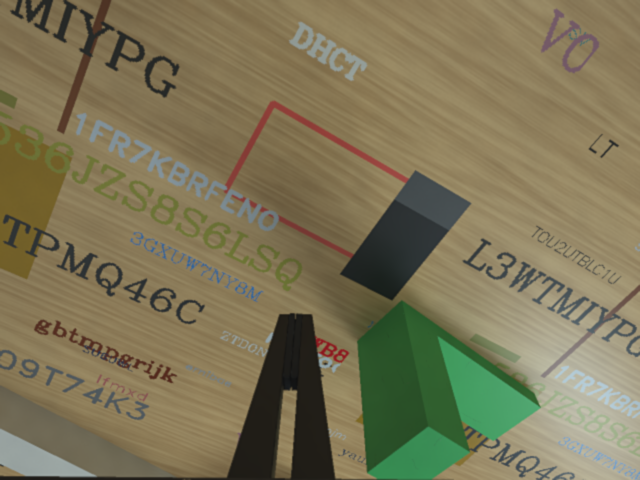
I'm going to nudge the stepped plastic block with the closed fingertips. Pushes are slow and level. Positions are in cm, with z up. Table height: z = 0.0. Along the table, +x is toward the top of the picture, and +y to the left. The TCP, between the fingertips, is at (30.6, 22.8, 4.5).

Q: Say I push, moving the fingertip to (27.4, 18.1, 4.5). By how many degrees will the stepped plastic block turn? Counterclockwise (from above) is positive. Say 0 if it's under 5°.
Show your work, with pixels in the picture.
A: The push goes from (296, 319) to (431, 392).
In the picture, it goes mostly right.
The center of mass is at (426, 386). Projected to the push's height, it's at (435, 428).
The push's line passes above the center of mass.
Pushing right, above the center of mass, turns it clockwise.
Answer: -17

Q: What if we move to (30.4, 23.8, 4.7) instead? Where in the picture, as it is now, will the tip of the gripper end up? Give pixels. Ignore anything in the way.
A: (265, 327)
